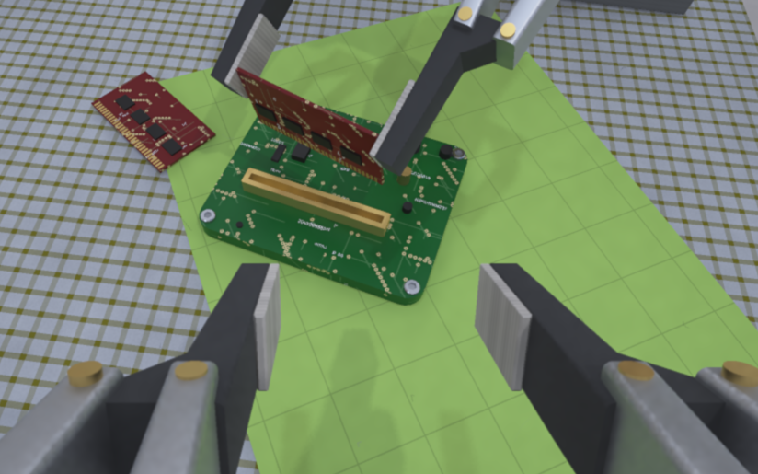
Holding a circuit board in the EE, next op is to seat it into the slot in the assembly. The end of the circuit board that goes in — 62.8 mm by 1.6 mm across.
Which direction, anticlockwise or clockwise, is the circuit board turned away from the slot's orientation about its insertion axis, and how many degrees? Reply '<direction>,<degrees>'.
clockwise,13
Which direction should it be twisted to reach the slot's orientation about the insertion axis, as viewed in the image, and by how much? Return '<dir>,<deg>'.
counterclockwise,13
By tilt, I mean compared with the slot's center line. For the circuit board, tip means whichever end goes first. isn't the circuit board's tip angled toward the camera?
no
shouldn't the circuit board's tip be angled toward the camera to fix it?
yes
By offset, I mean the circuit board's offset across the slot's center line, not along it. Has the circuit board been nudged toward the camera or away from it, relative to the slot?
Away from it
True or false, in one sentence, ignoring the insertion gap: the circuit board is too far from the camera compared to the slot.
True, it is too far from the camera.
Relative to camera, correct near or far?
Near
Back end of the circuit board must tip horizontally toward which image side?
Right
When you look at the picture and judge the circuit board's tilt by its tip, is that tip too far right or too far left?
The tip is too far right.
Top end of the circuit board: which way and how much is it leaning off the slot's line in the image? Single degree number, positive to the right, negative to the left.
-9°
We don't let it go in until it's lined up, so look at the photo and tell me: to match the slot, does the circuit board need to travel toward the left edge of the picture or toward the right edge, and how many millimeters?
Toward the left edge, 2.7 mm
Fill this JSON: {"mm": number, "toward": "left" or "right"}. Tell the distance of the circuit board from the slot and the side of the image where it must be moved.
{"mm": 2.7, "toward": "left"}
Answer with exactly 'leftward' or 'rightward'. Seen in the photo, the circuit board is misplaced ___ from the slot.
rightward
